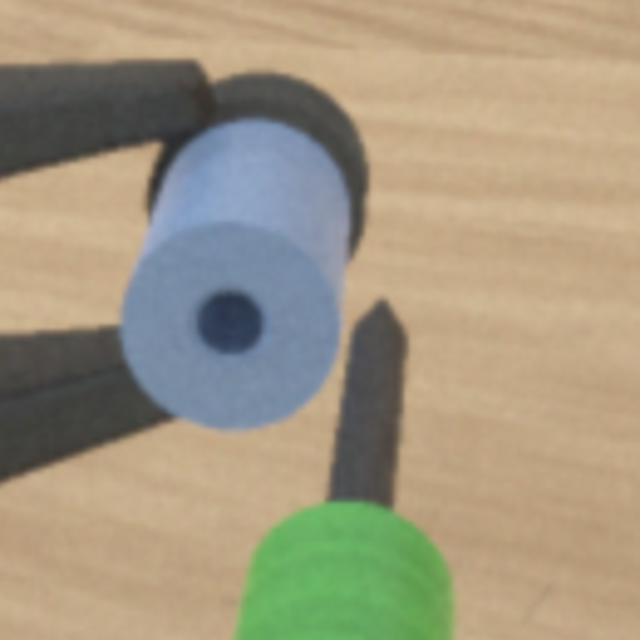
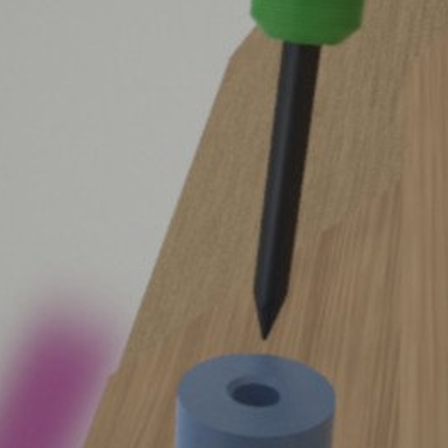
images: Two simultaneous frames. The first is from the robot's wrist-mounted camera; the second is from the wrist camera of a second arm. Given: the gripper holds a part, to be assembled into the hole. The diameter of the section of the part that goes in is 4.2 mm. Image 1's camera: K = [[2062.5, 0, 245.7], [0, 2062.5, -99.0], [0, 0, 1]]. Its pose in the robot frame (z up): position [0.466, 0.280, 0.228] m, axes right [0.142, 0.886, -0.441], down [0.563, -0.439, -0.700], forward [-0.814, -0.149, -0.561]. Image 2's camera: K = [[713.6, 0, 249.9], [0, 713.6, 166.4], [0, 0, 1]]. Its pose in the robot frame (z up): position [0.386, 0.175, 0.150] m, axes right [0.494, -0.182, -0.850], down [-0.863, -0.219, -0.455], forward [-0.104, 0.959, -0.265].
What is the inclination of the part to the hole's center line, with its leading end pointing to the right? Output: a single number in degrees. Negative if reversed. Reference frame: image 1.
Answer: 2

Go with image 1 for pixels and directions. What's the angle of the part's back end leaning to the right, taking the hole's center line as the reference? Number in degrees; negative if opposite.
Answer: -2

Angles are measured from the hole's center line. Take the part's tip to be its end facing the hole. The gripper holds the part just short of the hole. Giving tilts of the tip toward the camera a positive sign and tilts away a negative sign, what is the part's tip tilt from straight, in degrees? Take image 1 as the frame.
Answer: +4°

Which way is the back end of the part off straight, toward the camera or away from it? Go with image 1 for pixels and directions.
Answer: Away from the camera, by 4°.

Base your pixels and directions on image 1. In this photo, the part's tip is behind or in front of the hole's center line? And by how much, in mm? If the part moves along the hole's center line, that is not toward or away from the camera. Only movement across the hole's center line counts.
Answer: In front, 3.7 mm

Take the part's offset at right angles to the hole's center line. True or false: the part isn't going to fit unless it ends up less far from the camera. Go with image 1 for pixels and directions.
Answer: False

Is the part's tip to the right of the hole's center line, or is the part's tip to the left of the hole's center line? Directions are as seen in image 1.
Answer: Right

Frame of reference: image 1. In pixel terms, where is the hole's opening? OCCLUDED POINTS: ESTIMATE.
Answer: (229, 327)

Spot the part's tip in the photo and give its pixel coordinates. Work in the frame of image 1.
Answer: (383, 301)

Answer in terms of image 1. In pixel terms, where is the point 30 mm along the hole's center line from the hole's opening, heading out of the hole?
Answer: (189, 515)

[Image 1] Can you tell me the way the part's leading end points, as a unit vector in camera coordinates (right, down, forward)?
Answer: [0.11, -0.25, 0.96]

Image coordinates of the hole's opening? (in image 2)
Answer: (256, 390)

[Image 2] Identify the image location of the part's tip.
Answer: (264, 339)

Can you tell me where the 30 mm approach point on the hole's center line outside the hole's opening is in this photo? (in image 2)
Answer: (273, 107)

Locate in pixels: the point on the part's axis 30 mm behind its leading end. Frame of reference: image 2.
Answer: (295, 95)

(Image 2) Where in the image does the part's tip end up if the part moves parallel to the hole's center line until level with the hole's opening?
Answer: (264, 340)

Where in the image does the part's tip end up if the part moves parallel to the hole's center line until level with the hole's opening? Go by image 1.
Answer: (383, 300)

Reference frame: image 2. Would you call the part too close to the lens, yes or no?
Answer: No

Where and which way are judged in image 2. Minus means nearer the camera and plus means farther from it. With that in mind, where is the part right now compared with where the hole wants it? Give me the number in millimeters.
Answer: +11.8 mm
